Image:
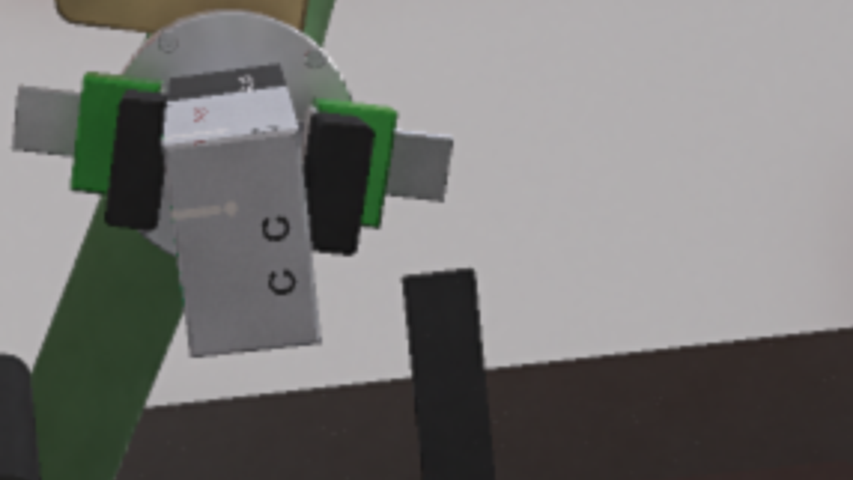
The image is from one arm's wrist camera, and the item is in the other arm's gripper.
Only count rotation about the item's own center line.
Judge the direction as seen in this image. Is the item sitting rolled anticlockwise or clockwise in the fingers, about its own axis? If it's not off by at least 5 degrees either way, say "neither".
anticlockwise
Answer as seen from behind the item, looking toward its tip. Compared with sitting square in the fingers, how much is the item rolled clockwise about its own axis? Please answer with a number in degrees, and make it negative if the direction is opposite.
15
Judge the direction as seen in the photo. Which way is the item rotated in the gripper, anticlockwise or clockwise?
anticlockwise
